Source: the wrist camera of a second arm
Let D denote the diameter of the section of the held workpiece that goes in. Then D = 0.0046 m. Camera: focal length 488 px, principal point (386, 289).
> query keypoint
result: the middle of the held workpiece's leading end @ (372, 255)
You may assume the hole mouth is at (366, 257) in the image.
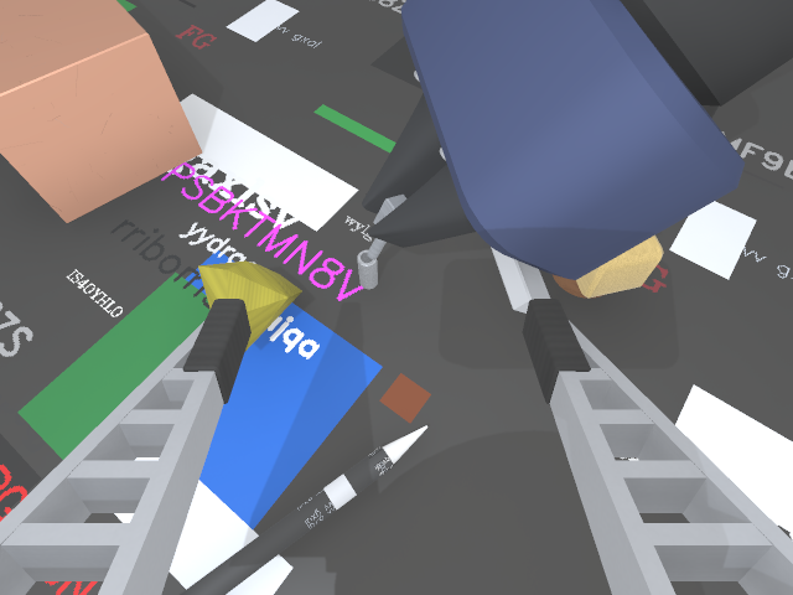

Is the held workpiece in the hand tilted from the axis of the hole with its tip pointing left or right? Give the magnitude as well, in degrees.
22° left
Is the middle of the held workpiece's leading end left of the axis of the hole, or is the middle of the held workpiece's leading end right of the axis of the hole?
Right
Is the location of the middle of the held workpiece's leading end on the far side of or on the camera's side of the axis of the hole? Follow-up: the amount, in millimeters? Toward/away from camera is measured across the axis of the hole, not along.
0 mm
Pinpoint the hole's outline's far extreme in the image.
(366, 252)
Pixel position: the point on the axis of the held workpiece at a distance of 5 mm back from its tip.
(376, 248)
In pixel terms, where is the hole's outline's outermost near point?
(367, 262)
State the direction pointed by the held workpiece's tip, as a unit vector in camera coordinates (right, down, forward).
[-0.35, 0.53, 0.77]
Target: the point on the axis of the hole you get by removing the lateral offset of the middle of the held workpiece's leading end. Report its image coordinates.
(366, 256)
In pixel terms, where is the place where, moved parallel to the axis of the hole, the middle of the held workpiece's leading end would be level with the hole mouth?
(372, 256)
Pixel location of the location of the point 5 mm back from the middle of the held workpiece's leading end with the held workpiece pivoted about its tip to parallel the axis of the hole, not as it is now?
(371, 248)
